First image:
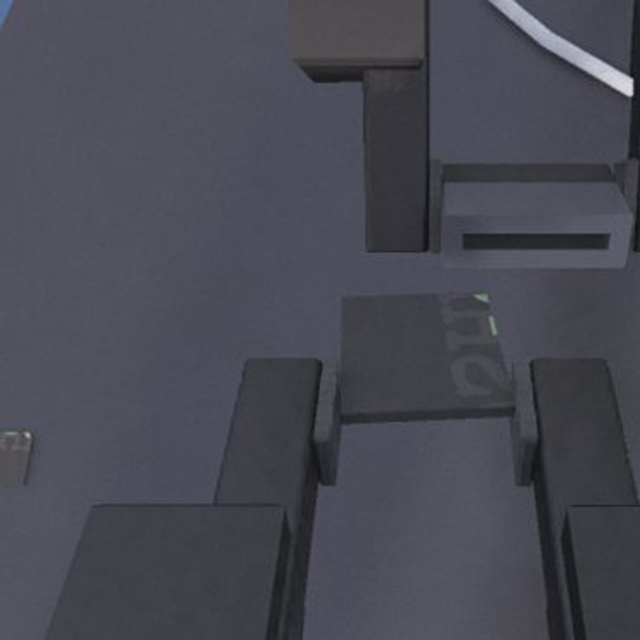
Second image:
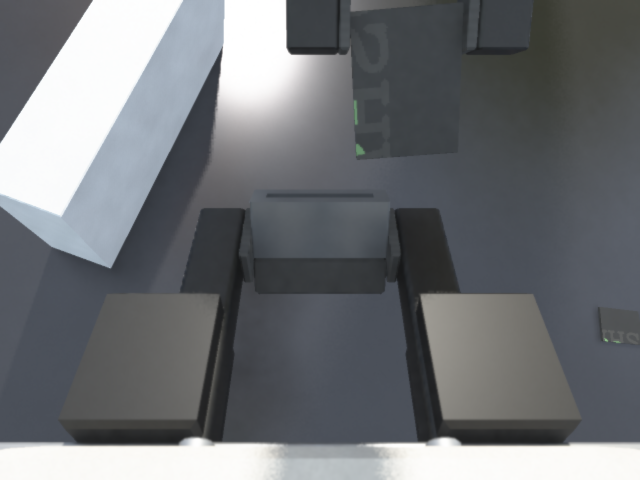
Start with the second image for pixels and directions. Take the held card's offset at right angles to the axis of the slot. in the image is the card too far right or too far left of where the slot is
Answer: too far right
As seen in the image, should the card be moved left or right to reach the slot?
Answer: Left
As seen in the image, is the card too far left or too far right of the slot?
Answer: Too far right
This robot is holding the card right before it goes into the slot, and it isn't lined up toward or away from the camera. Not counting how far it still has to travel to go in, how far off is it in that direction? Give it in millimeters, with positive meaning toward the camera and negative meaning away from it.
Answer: -8.4 mm
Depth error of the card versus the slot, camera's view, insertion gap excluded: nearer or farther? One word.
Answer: farther
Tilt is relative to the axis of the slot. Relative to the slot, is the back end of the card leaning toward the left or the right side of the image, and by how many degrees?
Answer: Toward the left side, 4 degrees
